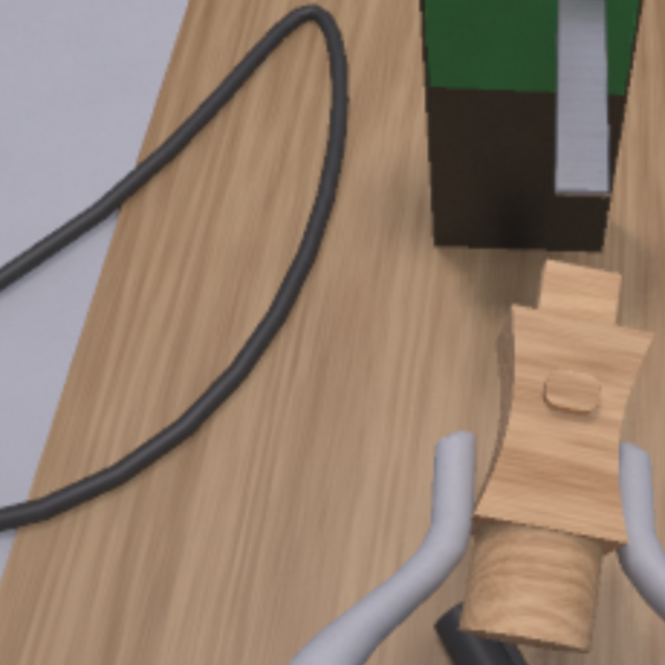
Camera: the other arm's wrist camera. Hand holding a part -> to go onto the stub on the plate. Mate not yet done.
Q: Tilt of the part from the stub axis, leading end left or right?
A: Right
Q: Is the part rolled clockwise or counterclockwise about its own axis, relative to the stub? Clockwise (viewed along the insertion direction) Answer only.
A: Clockwise
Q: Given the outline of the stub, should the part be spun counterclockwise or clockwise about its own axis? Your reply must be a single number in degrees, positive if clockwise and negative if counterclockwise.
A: -7
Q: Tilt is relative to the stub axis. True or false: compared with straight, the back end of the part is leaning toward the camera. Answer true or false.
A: false
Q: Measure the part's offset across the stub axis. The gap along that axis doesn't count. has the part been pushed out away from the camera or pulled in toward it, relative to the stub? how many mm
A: pushed out away from the camera, 2 mm
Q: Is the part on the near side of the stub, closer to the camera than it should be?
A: No
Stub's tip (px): [582, 195]
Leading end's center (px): [581, 271]
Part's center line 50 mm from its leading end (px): [544, 511]
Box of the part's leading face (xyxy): [541, 258, 622, 284]
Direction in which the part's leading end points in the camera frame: [0.15, -0.89, 0.43]
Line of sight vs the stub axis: 56°
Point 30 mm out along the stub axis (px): [582, 316]
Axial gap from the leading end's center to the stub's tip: 18 mm
